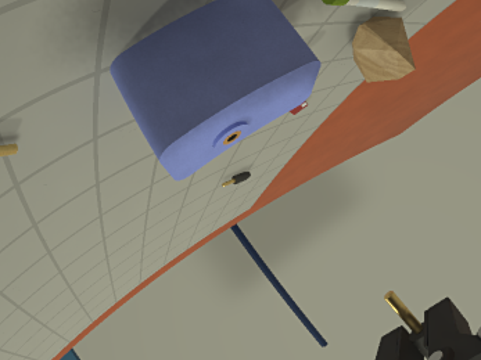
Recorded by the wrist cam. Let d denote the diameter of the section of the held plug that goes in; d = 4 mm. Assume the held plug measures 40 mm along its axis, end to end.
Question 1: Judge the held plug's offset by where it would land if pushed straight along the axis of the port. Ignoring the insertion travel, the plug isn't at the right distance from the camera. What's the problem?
It's too close to the camera.
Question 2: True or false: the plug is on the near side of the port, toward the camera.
True
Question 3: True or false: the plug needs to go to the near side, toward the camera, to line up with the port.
False
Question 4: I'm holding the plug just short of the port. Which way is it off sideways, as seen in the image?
Right.
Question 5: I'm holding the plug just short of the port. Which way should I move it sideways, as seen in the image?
Left.
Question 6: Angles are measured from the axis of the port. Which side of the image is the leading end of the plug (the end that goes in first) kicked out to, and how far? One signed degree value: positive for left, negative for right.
5°
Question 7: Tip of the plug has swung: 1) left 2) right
1
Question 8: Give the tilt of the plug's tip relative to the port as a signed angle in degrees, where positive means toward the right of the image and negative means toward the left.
-5°
